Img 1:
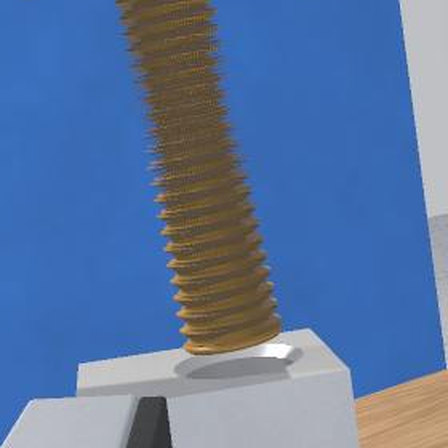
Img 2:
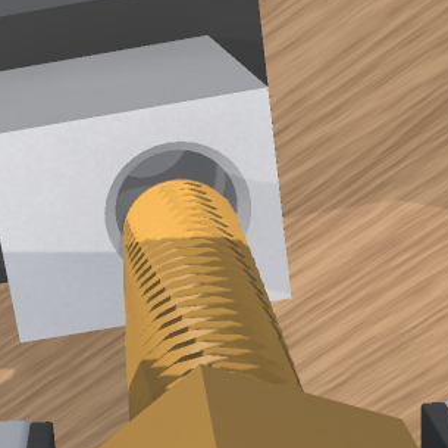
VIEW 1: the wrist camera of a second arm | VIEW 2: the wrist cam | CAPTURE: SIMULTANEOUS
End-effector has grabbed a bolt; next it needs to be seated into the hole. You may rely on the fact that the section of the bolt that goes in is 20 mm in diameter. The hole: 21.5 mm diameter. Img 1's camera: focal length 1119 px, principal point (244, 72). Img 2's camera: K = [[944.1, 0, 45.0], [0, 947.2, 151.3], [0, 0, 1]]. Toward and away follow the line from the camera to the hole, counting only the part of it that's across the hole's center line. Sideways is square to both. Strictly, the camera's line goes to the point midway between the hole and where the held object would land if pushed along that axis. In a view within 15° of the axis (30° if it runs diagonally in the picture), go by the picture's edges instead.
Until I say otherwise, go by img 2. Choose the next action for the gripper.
Tilt the bolt's rear end 4 degrees to the right, pivoting on its leading end. Move the bolt 1.1 mm to the right and 1.7 mm toward the viewer. Then guide it straight in.
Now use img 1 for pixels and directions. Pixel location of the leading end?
(233, 341)
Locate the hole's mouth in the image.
(238, 360)
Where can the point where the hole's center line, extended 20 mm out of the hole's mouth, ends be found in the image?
(225, 258)
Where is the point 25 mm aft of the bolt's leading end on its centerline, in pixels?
(207, 213)
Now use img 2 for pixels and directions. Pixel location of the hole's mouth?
(178, 212)
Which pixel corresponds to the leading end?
(179, 232)
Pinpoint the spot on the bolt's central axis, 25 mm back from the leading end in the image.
(192, 293)
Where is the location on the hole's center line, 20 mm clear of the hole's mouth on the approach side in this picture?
(197, 256)
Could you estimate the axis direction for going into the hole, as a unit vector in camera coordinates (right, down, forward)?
[-0.01, -0.27, 0.96]
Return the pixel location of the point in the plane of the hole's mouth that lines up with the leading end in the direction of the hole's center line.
(176, 223)
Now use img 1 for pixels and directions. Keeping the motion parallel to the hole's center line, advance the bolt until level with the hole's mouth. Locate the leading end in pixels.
(236, 363)
